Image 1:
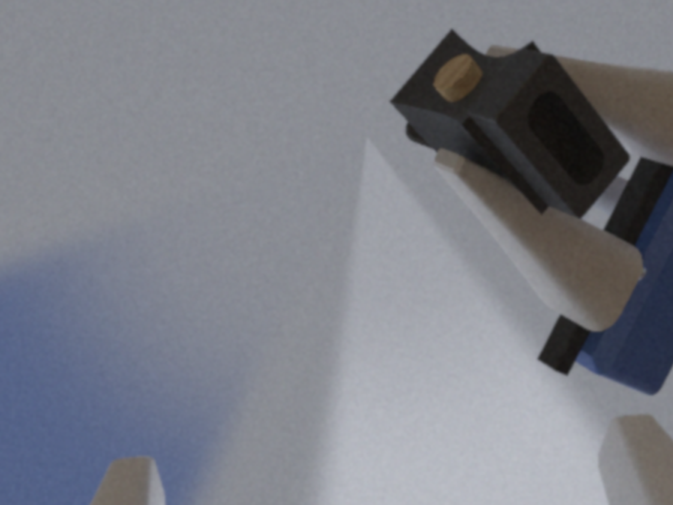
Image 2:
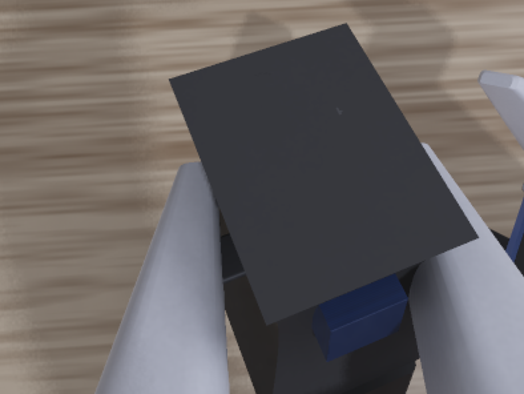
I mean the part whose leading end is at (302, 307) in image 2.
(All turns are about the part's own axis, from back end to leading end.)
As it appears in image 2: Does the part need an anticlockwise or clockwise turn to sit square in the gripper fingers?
clockwise
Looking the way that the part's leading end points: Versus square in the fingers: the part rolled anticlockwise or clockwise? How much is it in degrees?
17° anticlockwise
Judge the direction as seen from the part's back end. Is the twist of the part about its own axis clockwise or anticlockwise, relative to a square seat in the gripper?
anticlockwise
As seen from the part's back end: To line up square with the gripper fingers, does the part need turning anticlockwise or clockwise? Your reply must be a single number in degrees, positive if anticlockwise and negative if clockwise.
-17
